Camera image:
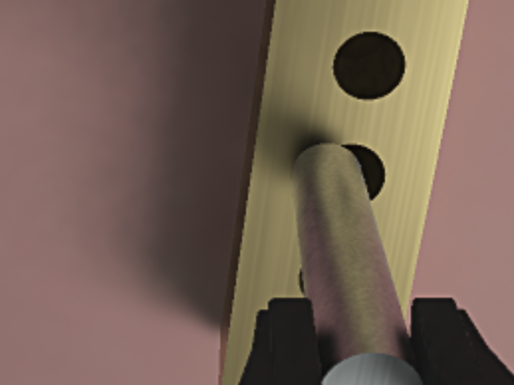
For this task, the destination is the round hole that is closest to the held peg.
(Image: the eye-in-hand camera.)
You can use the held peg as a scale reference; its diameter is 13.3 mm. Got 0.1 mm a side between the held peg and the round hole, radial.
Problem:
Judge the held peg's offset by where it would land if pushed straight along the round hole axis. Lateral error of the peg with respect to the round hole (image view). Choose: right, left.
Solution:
Left
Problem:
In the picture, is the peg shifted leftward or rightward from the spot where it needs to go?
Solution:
It's shifted leftward.
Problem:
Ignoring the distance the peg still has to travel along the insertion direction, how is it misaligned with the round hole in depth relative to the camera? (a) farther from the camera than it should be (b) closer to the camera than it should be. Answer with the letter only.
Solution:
b
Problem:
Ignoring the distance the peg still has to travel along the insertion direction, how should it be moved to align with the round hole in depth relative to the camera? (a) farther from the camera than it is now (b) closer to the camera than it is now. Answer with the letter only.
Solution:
a
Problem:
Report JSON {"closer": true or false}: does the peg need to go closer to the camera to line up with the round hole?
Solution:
{"closer": false}
